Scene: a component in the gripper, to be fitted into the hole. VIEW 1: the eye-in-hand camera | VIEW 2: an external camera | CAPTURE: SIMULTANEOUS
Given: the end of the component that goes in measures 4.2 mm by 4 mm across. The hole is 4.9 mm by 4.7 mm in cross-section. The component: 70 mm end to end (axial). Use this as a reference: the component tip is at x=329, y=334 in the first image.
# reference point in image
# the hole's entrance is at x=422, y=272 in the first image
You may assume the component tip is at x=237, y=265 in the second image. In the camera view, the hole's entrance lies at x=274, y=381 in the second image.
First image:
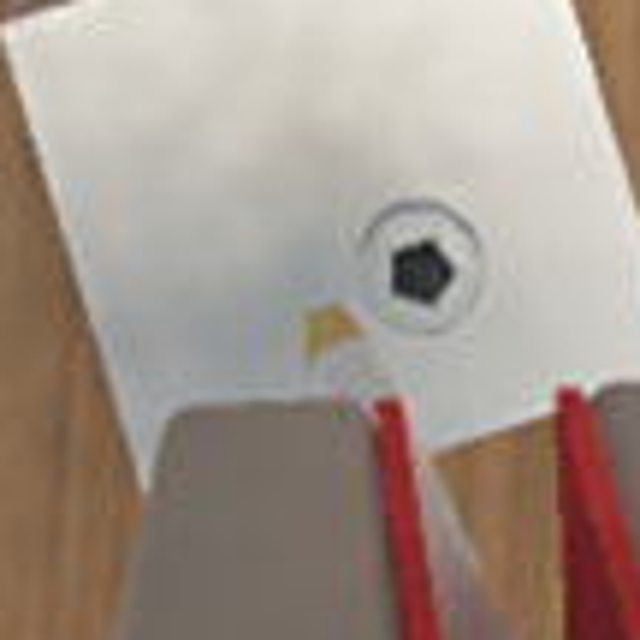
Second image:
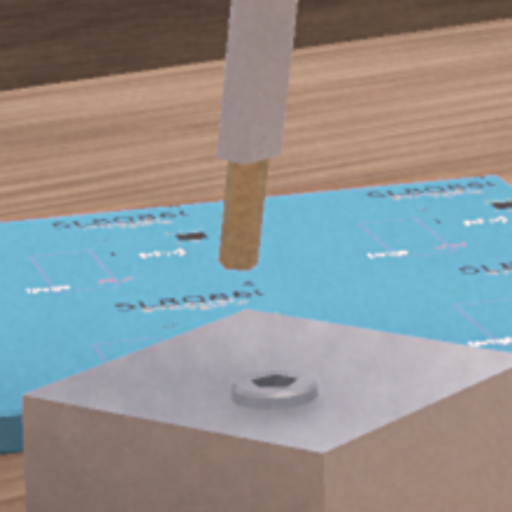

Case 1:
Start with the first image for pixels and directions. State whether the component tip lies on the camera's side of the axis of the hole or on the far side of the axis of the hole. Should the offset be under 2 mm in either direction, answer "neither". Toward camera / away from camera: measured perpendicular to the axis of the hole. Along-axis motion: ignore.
neither

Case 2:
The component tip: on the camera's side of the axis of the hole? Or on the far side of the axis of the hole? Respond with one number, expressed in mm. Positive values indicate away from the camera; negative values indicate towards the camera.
-1.3

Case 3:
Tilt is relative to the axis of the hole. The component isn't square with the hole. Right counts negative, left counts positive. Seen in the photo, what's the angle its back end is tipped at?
-6.9°

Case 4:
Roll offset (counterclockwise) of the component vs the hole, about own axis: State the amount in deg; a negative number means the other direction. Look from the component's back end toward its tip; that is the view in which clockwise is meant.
+0.9

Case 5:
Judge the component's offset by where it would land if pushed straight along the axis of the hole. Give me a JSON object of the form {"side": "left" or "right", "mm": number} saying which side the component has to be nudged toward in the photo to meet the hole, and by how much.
{"side": "right", "mm": 6.6}

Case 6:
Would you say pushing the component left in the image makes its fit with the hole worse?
Yes

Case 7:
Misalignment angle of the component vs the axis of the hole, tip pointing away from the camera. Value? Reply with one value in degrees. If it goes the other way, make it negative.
+3.5

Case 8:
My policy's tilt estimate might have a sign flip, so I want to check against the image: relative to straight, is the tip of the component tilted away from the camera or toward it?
The tip is tilted away from the camera.
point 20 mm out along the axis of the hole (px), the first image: x=447, y=406
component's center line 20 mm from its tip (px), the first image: x=382, y=459
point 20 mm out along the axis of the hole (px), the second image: x=269, y=190
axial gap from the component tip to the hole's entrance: 10.8 mm
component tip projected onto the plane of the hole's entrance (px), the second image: x=240, y=366
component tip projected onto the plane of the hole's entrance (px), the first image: x=324, y=267

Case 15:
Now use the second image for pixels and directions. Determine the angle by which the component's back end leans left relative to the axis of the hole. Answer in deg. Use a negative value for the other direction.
-7.2

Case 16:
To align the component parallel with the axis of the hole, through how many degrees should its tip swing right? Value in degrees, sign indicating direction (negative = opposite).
+7.2
